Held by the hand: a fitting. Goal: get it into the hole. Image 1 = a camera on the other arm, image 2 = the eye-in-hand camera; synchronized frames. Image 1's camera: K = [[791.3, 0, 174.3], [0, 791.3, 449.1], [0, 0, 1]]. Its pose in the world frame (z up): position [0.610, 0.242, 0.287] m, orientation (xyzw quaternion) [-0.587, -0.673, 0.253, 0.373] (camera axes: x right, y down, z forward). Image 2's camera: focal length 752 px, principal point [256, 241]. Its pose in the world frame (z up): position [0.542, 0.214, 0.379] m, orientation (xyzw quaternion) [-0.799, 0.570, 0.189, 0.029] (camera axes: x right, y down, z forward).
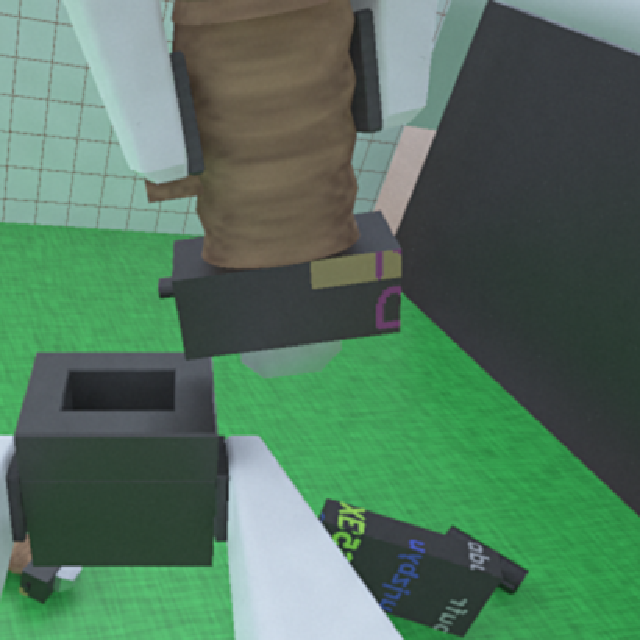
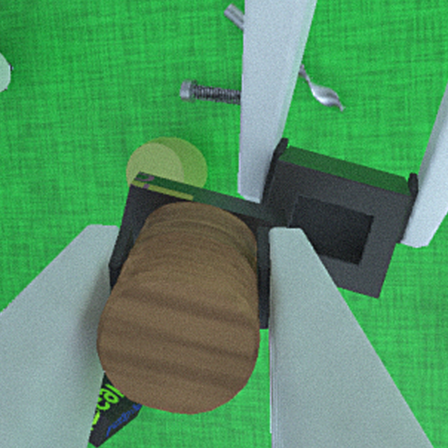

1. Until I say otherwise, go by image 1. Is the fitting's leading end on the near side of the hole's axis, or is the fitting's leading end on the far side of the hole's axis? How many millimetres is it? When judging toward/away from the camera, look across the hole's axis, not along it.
4.8 mm to the far side
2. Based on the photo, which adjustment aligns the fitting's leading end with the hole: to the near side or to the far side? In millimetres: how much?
4.8 mm to the near side
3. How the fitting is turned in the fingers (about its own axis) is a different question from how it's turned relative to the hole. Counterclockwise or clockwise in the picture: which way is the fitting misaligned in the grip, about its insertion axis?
clockwise
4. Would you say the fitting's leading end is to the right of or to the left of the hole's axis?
Right
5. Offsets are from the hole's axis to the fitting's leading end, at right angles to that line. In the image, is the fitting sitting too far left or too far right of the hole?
Right
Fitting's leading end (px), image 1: [290, 365]
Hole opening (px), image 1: [120, 389]
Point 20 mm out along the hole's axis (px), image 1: [114, 272]
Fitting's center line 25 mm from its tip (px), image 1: [277, 216]
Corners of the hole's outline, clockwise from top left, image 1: [69, 370], [174, 370], [174, 409], [61, 409]
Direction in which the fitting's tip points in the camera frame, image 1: [0.16, 0.79, 0.59]
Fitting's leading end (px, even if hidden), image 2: [205, 214]
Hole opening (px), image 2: [328, 230]
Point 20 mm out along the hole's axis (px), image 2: [323, 253]
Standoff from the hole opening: 2.2 mm
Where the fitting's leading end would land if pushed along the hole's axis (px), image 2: [207, 212]
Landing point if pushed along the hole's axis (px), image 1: [289, 377]
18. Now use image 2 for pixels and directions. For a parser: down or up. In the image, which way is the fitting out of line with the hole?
up
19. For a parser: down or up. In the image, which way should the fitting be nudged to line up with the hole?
down
